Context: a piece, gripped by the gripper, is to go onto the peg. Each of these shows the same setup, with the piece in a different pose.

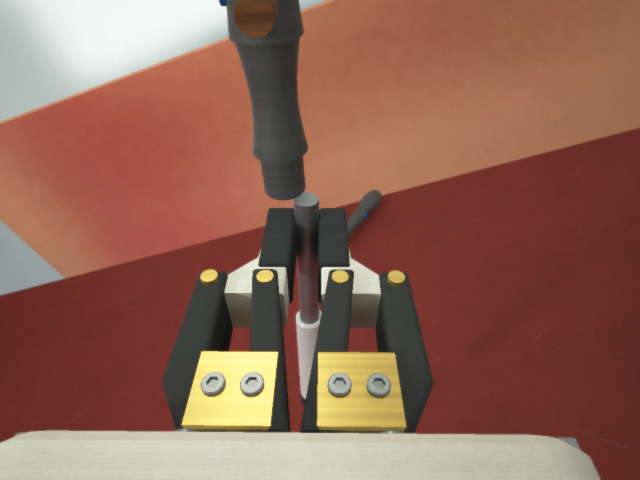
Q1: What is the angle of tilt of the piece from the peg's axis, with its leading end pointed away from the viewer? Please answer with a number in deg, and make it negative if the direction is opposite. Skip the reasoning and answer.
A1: 1
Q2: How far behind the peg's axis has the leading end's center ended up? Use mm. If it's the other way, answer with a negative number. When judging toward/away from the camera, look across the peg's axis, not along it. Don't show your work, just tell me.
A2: 5.8
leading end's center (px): (285, 188)
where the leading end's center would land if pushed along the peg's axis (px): (285, 190)

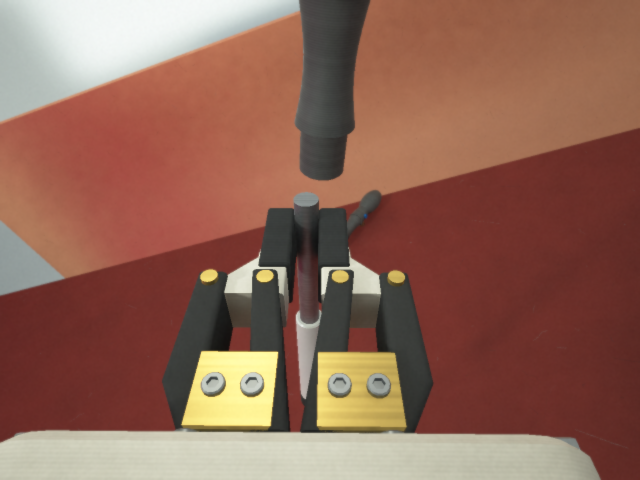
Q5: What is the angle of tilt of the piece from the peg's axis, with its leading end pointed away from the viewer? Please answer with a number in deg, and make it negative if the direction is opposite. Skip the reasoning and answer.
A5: 2
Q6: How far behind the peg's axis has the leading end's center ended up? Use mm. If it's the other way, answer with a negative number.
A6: 0.8
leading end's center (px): (321, 168)
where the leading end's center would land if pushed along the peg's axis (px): (321, 197)

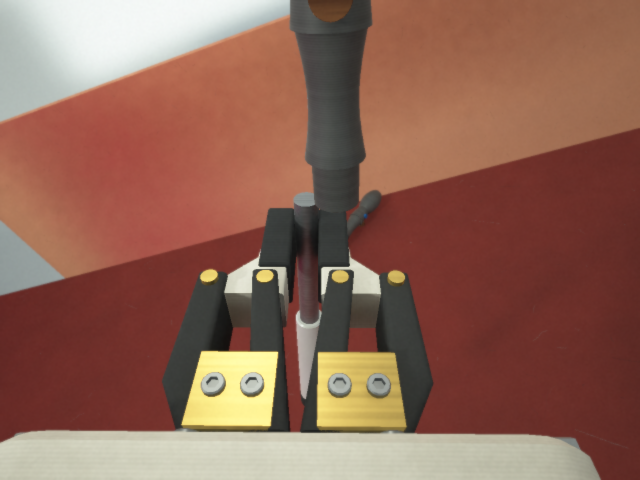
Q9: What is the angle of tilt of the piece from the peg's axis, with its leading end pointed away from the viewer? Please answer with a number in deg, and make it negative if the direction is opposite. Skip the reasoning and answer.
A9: -3
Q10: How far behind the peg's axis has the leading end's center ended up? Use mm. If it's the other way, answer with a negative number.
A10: -6.8
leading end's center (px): (336, 200)
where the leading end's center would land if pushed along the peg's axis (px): (336, 212)

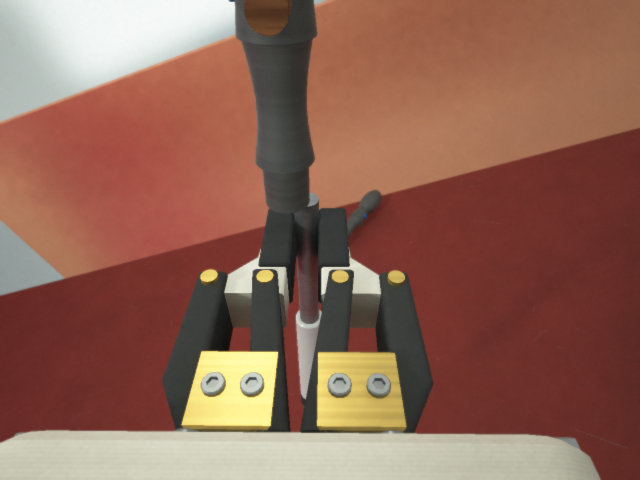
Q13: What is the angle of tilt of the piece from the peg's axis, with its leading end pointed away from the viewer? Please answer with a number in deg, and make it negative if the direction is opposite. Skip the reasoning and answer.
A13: 0
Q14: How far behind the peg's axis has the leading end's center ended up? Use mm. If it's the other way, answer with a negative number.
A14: -3.8
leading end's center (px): (288, 201)
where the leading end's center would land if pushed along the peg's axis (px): (288, 207)

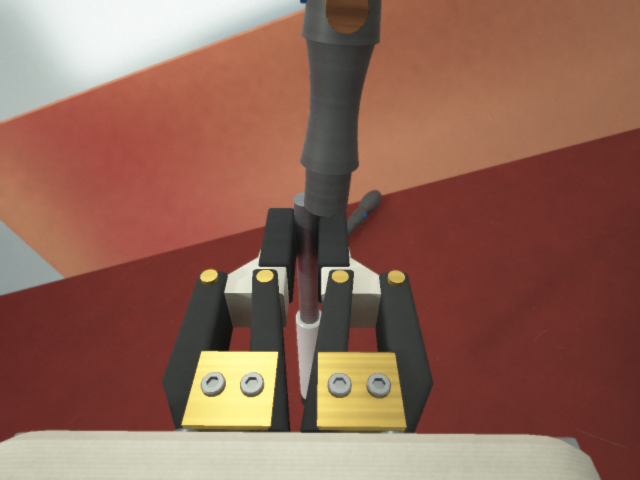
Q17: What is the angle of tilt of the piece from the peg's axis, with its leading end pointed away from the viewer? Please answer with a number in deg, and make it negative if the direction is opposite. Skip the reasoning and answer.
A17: -4
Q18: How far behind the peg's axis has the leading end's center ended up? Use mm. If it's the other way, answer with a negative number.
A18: -5.0
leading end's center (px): (325, 205)
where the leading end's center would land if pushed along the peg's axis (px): (325, 208)

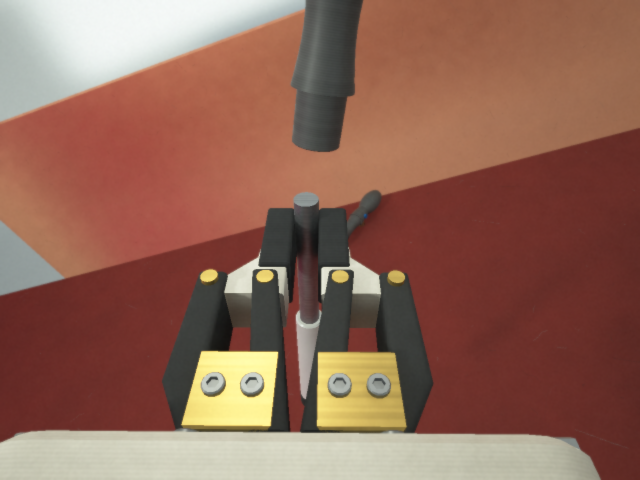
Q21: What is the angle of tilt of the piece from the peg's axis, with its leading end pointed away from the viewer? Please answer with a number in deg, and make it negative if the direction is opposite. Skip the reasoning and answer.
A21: -9
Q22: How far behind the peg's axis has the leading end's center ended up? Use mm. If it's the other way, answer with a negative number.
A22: -2.8
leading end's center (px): (315, 144)
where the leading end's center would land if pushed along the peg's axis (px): (316, 204)

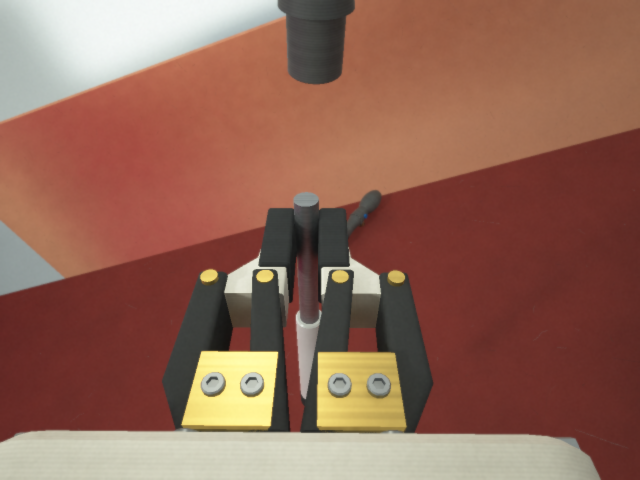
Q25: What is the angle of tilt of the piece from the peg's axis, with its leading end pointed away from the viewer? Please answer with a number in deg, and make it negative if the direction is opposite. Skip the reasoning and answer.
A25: 9
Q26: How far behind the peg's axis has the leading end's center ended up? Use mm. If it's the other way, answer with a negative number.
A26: -3.1
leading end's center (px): (314, 71)
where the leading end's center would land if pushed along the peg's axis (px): (316, 204)

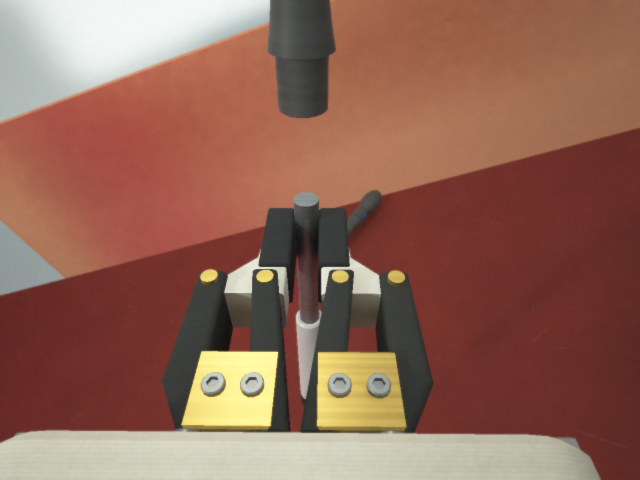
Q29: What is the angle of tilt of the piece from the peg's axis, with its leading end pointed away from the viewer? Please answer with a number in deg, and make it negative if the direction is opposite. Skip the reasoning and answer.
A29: 0
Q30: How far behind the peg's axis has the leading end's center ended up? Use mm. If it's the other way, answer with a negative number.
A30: 0.0
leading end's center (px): (303, 108)
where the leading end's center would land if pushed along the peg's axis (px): (306, 199)
